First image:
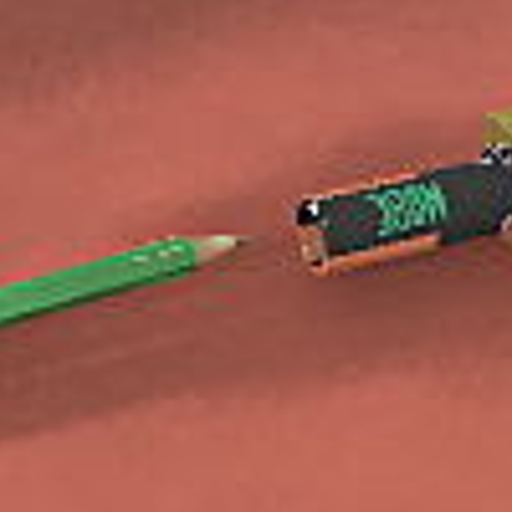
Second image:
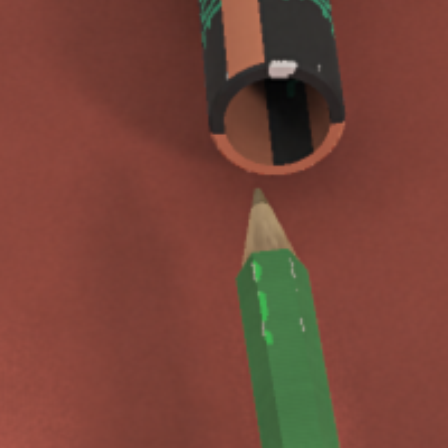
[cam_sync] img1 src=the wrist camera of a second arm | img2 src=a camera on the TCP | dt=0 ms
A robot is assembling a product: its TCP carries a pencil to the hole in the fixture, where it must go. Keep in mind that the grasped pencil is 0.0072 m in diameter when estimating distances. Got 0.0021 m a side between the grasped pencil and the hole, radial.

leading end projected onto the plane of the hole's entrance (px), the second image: (249, 113)
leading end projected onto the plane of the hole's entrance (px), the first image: (305, 224)
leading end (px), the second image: (257, 191)

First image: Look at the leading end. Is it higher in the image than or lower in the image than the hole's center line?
higher
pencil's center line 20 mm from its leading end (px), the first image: (147, 265)
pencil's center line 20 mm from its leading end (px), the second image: (281, 335)

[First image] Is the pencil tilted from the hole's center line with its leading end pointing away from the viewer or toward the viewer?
away
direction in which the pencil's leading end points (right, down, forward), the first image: [0.90, -0.31, 0.31]
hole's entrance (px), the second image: (277, 122)
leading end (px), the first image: (247, 237)

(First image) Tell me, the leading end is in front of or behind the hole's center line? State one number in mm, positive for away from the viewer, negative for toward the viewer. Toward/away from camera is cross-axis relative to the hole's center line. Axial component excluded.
1.7
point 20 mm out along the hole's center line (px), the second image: (292, 256)
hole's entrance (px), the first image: (311, 237)

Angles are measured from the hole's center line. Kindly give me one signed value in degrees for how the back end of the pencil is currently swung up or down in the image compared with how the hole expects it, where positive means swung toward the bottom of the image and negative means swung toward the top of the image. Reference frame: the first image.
+2°

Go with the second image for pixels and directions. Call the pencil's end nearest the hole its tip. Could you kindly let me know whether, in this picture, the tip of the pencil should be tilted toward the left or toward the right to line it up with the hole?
The tip should be tilted toward the right.

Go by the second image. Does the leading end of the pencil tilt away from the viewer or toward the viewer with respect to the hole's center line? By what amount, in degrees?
1° toward
